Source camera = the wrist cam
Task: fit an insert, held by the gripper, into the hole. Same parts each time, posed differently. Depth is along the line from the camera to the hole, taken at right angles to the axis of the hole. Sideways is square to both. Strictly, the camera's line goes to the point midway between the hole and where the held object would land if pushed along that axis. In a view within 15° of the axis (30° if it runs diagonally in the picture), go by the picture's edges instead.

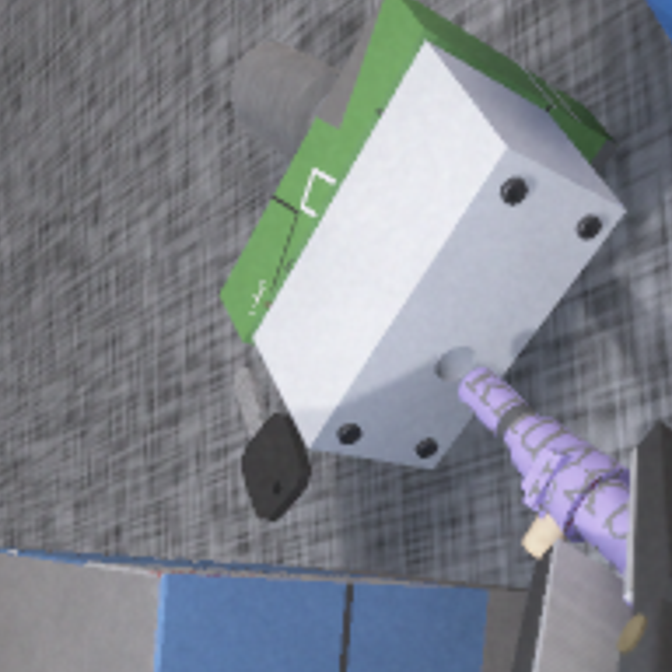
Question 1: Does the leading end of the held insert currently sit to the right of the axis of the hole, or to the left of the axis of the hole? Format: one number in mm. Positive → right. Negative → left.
1.1
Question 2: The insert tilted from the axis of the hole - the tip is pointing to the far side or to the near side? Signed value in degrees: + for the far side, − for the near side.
0.2
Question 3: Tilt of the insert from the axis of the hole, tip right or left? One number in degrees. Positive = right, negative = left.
-11.0
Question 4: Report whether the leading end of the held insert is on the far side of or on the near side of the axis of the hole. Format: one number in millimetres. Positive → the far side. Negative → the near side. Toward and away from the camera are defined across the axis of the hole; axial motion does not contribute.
-0.9
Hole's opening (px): [456, 364]

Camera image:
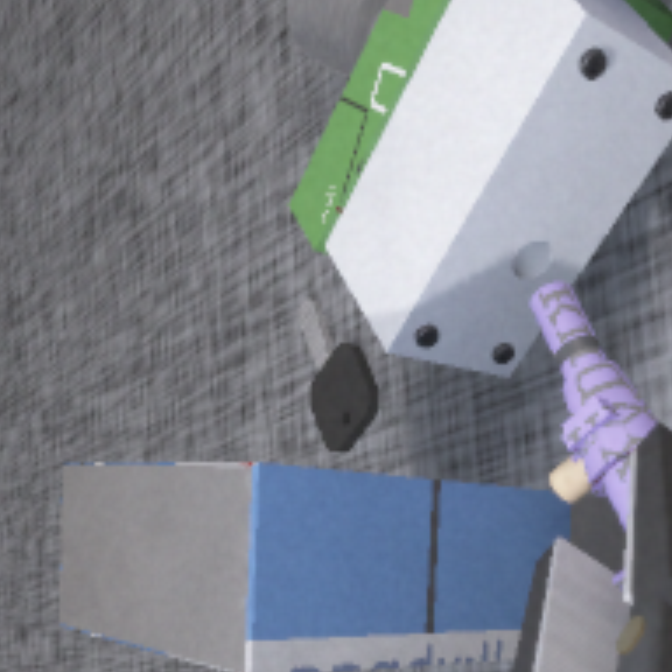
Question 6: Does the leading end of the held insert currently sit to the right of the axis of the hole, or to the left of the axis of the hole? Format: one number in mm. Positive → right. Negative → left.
-1.2
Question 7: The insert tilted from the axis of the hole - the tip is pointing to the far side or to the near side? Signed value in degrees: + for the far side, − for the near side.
-7.3
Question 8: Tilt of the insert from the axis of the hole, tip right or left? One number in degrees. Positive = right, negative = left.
8.4
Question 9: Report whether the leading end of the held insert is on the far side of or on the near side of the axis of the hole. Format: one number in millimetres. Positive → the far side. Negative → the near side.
-2.7
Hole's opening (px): [533, 260]

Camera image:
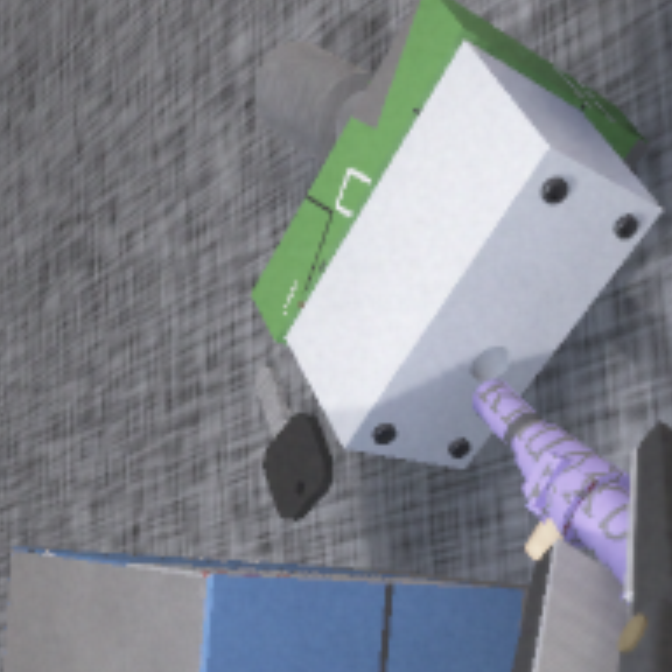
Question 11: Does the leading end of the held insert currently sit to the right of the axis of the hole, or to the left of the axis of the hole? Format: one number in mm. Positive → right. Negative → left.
-3.5
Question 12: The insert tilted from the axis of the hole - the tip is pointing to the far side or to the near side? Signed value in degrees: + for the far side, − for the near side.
5.8
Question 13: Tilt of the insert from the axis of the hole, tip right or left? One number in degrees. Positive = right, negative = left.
-8.7
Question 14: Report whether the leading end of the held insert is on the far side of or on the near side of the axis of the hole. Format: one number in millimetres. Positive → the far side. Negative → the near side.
2.8
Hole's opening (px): [491, 363]

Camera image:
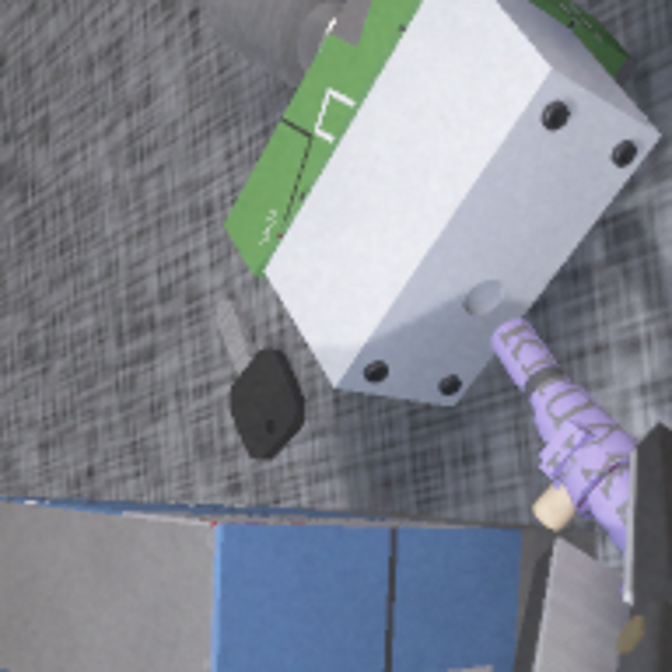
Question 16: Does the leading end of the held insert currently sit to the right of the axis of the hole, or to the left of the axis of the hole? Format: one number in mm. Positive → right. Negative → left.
-0.1
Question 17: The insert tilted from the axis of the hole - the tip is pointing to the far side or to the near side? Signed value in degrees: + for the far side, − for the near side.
-0.5
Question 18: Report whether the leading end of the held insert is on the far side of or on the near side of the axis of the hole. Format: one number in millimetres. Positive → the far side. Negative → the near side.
-0.1
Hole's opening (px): [484, 297]
